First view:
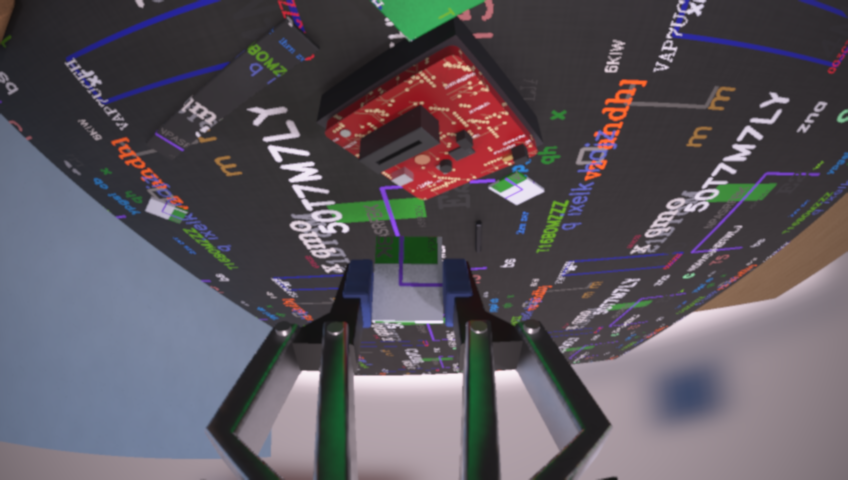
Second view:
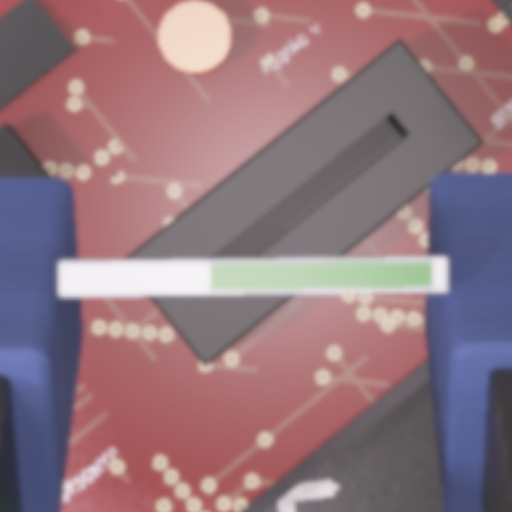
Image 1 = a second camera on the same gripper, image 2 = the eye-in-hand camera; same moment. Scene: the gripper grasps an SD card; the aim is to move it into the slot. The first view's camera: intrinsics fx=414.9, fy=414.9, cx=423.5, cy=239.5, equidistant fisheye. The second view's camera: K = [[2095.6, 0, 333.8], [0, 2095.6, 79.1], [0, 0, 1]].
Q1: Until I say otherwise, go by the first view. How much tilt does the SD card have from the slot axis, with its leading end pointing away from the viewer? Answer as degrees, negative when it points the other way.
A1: -1
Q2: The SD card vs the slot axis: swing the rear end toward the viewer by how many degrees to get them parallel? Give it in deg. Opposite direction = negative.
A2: 1
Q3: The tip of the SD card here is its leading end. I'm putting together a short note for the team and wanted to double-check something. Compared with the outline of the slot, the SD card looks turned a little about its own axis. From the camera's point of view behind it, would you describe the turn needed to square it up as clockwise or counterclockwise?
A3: Counterclockwise
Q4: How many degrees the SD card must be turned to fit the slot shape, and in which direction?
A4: 38° counterclockwise
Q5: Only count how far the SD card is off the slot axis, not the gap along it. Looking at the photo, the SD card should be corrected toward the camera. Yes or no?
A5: No
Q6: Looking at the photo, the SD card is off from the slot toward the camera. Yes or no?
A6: Yes
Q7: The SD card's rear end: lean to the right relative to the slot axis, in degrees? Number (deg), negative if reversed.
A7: -1
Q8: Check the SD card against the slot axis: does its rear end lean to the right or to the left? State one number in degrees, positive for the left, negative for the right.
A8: 1
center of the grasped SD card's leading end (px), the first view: (409, 237)
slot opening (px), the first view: (398, 152)
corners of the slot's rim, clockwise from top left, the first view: (375, 162), (418, 139), (422, 143), (379, 165)
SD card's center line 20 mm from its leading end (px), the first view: (408, 288)
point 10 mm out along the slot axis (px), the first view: (397, 171)
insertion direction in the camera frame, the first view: [-0.02, -0.89, 0.45]
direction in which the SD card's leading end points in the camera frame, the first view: [0.00, -0.90, 0.43]
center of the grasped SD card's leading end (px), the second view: (249, 271)
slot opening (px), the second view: (303, 201)
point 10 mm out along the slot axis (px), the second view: (304, 201)
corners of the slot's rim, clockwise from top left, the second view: (195, 269), (392, 111), (410, 134), (213, 292)
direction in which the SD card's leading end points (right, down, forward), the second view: [-0.05, 0.08, 1.00]
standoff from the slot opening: 43.9 mm
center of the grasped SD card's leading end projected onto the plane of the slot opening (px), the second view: (256, 258)
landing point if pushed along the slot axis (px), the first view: (408, 144)
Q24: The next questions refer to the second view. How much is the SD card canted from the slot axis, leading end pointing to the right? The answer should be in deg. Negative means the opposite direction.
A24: -1
